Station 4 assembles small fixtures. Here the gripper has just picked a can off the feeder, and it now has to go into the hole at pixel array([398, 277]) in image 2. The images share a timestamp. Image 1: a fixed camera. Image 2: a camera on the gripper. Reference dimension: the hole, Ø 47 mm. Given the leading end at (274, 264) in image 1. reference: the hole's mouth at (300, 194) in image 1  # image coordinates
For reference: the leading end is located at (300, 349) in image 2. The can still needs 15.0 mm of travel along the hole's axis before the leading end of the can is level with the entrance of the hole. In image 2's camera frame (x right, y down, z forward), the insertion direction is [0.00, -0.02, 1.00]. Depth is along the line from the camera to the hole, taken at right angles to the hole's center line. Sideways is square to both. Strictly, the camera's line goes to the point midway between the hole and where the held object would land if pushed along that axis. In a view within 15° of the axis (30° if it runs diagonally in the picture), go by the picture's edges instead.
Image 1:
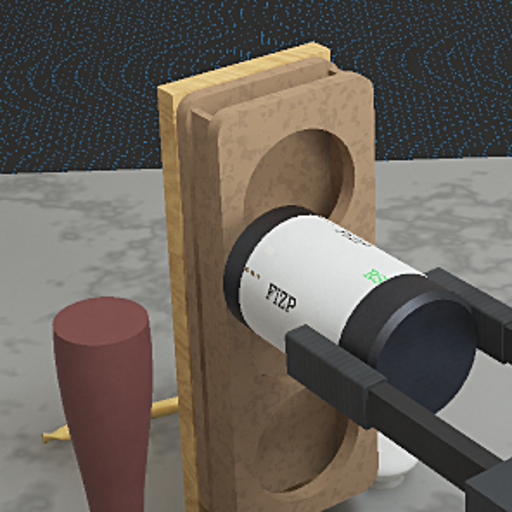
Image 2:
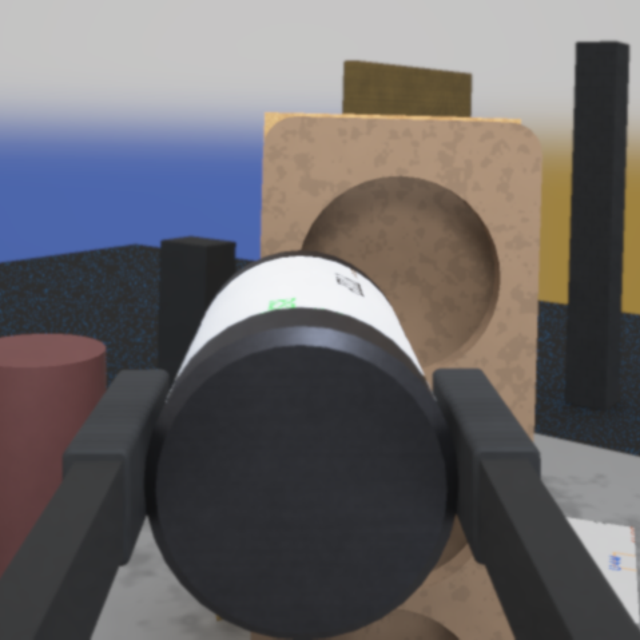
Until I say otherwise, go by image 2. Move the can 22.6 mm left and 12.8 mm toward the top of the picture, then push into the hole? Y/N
No. That move goes the wrong way. Shift the can 22.6 mm right and 12.8 mm toward the top of the picture. Then slide it straight in.
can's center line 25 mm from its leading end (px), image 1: (320, 294)
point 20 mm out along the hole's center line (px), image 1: (336, 214)
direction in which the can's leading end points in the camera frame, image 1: [-0.56, -0.29, 0.78]
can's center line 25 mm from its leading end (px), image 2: (300, 381)
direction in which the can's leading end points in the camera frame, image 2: [0.00, -0.02, 1.00]
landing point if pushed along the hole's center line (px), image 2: (300, 333)
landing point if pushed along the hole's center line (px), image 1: (248, 248)
